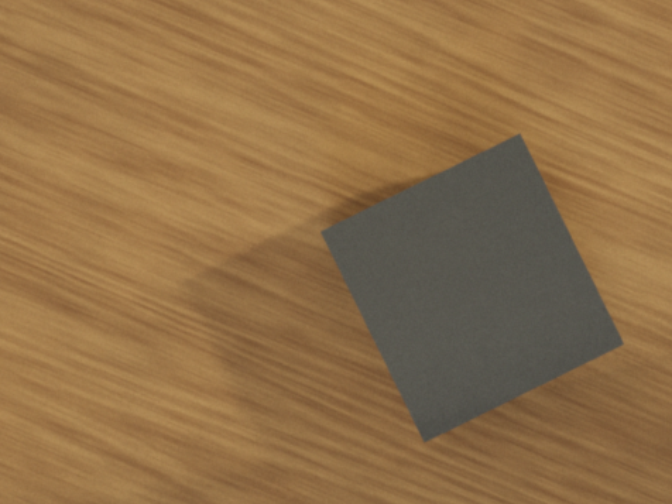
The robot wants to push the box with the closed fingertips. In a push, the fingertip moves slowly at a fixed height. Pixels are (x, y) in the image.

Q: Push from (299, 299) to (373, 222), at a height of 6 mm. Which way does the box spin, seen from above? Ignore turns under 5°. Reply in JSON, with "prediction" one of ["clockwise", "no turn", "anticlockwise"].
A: {"prediction": "clockwise"}
